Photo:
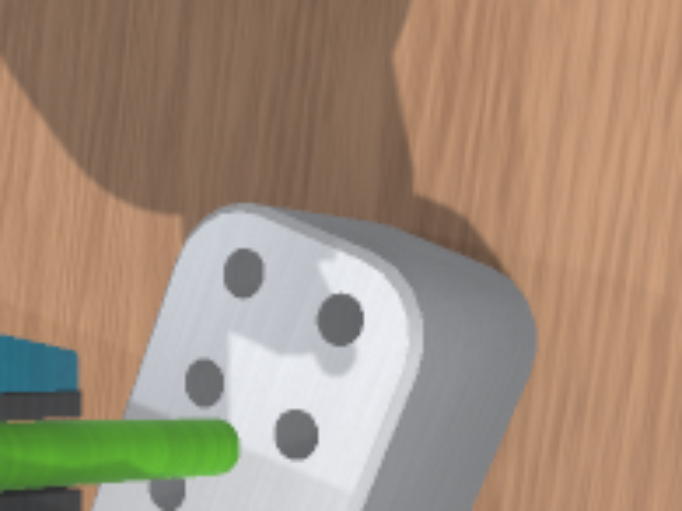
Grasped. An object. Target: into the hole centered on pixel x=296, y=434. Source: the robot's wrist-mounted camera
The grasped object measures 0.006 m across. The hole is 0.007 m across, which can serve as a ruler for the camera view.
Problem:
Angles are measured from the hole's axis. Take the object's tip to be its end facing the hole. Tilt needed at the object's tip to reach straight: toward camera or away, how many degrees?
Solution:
Toward, 3°

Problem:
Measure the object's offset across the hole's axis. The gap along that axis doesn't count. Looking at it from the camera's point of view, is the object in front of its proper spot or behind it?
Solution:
front

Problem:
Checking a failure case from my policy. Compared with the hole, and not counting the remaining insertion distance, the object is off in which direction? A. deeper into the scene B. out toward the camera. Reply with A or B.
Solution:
B

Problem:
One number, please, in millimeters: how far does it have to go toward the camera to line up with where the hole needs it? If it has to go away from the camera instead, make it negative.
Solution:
-14 mm
